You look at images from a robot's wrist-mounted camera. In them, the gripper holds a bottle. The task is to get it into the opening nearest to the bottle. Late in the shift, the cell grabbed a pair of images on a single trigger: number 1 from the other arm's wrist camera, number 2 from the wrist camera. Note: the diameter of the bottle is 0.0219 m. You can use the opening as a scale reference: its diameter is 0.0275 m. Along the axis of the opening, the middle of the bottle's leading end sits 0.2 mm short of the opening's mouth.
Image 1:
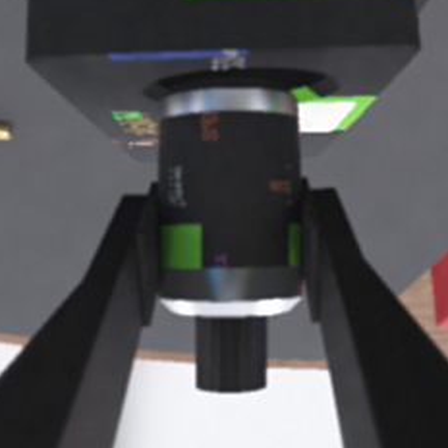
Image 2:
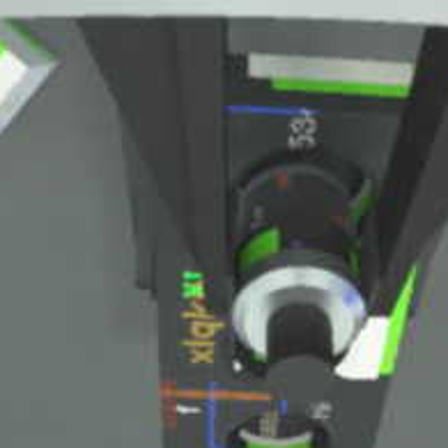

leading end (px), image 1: (228, 90)
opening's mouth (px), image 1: (241, 90)
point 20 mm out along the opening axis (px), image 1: (245, 217)
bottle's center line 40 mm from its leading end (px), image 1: (231, 349)
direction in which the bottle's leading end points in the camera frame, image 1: [0.00, -0.97, 0.24]
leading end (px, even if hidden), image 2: (295, 205)
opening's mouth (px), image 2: (305, 212)
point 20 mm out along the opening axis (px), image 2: (309, 279)
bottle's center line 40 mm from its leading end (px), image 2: (300, 353)
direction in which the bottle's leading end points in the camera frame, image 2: [0.02, -0.66, 0.75]
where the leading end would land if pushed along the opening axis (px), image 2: (295, 205)
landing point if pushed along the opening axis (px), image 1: (228, 89)

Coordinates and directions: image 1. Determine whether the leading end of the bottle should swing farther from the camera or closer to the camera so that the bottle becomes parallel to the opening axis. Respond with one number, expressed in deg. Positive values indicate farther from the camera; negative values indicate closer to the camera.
0

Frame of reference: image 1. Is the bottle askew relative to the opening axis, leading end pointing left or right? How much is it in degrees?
right, 1°

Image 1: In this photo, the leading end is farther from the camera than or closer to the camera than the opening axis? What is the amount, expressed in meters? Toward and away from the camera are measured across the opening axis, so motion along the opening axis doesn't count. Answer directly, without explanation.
closer, 0.002 m

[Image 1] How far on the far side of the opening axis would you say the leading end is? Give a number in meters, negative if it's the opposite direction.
-0.002

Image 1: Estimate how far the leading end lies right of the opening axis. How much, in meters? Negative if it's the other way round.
-0.002

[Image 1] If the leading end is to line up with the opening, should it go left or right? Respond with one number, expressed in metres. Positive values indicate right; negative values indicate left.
0.002

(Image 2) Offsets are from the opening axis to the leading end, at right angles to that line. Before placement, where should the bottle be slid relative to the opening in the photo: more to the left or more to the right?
It should be slid more to the right.

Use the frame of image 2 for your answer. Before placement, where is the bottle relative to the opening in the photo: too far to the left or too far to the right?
It's too far to the left.
